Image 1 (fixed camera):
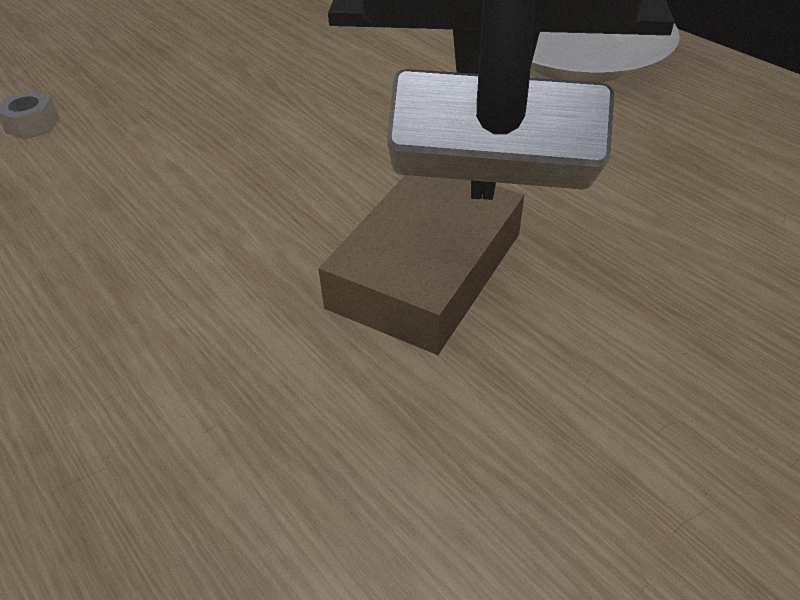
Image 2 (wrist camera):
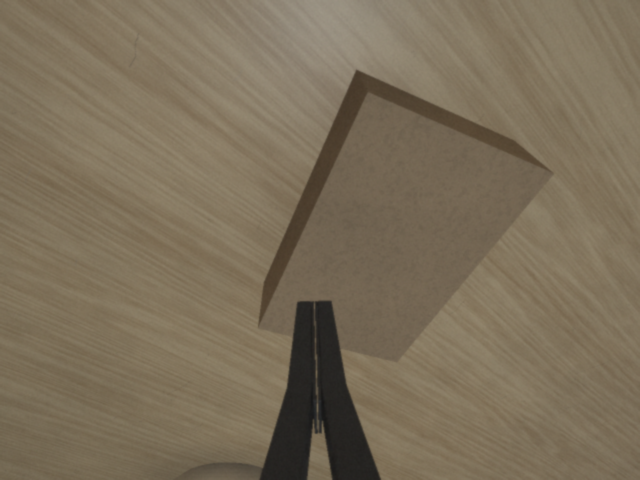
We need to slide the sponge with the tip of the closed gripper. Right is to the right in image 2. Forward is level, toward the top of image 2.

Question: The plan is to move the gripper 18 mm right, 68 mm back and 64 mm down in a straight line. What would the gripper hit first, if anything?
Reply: The sponge
